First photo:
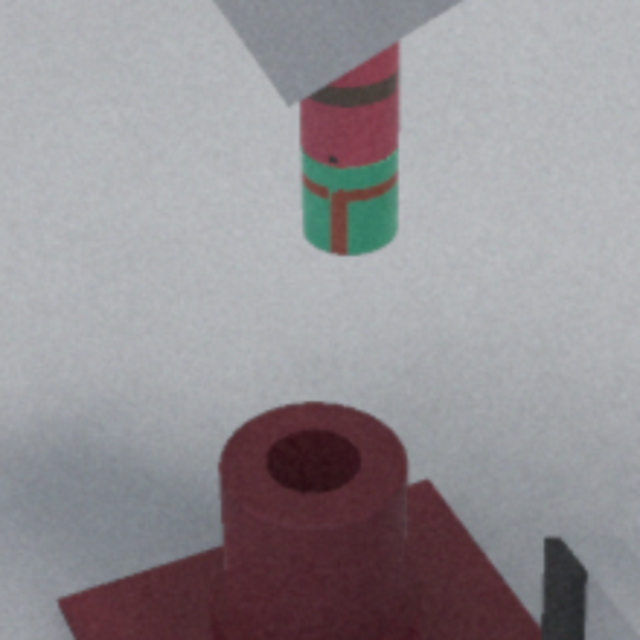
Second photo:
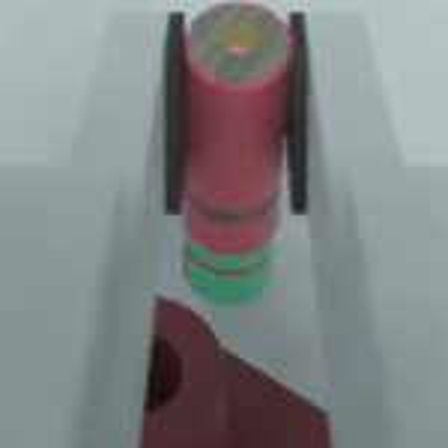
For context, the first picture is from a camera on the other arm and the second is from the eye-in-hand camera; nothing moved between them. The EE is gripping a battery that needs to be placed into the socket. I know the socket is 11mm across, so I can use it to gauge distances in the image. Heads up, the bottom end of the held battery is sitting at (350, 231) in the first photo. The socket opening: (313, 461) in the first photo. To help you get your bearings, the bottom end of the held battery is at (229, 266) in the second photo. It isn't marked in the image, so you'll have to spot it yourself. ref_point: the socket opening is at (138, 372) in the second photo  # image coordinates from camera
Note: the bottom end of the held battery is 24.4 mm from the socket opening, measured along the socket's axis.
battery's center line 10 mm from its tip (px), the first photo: (349, 152)
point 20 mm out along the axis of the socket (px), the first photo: (310, 323)
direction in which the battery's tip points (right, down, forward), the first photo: [0.05, 0.76, 0.65]
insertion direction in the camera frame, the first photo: [0.05, 0.74, 0.67]
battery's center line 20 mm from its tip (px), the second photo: (233, 174)
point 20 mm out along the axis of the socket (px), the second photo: (130, 298)
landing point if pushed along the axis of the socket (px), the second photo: (229, 359)
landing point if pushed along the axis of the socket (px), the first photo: (350, 400)

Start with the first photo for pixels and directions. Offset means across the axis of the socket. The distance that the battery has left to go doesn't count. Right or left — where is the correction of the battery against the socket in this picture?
Left

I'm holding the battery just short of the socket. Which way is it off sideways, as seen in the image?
Right.

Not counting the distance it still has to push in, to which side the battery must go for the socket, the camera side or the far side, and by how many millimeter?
To the camera side, 11 mm.

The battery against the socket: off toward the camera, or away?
away

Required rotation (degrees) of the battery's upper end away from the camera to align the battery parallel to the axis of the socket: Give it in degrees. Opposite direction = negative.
-2

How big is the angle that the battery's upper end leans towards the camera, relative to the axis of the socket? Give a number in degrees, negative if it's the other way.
-2
